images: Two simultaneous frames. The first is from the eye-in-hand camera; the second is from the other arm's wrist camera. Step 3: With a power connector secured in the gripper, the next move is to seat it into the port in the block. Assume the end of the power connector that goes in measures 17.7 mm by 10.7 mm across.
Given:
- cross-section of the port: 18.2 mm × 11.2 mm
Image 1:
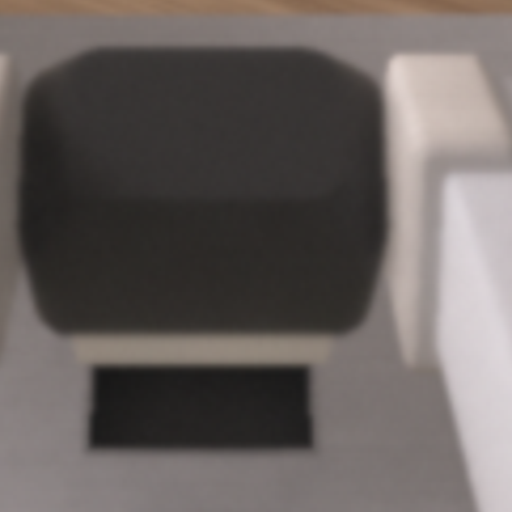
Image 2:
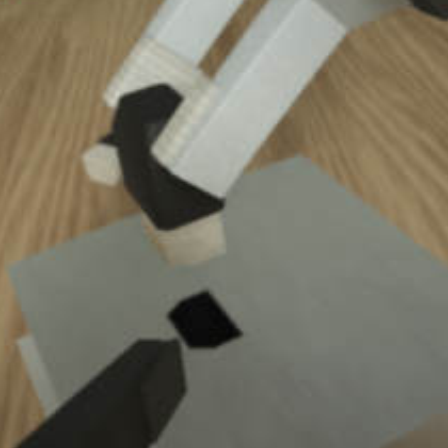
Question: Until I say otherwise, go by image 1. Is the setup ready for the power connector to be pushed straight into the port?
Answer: Yes. It's lined up and straight, so slide it straight in.
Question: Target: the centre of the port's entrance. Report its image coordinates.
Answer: [200, 381]
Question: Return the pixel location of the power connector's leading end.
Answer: [202, 293]
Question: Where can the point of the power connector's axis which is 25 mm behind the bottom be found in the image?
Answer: [203, 154]
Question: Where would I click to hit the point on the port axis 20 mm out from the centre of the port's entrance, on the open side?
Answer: [200, 301]
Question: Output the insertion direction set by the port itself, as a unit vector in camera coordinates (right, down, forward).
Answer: [0.00, 0.44, 0.90]
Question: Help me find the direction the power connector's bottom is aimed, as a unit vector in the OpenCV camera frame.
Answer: [0.00, 0.44, 0.90]
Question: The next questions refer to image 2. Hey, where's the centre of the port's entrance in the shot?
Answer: [201, 321]
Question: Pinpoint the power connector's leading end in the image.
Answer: [182, 240]
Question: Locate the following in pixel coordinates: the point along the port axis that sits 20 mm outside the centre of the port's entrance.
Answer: [184, 245]
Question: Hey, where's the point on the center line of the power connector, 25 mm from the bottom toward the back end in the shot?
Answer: [159, 125]
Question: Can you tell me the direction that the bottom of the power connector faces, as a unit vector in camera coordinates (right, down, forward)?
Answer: [0.03, 0.78, 0.63]
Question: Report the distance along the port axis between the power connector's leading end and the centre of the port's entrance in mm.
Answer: 21.1 mm
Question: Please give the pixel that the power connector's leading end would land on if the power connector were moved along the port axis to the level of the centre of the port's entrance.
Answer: [200, 321]
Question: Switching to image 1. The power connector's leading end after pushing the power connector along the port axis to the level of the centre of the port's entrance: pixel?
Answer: [202, 379]
